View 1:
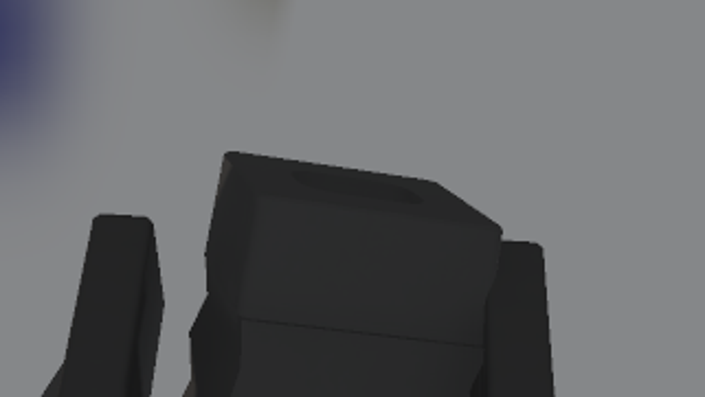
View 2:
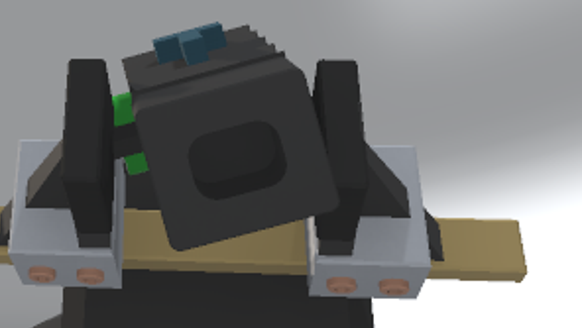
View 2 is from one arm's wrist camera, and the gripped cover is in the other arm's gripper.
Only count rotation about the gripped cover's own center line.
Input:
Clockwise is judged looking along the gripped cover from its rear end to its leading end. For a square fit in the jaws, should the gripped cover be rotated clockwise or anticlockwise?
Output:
anticlockwise
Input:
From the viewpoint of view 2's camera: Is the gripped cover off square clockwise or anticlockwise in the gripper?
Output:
anticlockwise
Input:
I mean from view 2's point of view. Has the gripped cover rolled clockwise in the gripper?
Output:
no
